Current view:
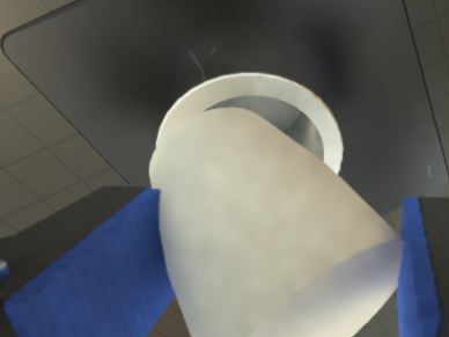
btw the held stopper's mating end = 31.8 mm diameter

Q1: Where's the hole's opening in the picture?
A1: (256, 159)

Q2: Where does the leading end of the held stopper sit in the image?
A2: (216, 159)

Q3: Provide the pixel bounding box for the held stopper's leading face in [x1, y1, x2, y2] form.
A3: [149, 107, 272, 204]

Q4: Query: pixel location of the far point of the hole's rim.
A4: (252, 213)

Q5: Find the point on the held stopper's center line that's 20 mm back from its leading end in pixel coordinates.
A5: (263, 227)

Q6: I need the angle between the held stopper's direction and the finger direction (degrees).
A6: 47

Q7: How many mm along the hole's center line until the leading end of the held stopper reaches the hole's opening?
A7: 9 mm

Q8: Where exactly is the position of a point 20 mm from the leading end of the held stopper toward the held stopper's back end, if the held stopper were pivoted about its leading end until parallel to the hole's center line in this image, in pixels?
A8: (208, 224)

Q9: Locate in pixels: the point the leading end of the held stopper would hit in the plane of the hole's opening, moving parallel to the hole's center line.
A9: (219, 137)

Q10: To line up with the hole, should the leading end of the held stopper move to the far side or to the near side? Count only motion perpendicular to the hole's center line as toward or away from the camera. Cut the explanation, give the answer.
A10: Far side

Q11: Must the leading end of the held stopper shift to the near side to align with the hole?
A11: No

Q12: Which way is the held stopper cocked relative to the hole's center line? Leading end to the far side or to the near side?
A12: Near side

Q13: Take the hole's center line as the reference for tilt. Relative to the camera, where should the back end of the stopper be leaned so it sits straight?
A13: Toward the camera

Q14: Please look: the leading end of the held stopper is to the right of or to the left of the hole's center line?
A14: Left

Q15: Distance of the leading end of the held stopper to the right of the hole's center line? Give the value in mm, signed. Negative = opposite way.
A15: -8

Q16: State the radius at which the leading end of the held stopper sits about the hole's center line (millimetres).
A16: 10
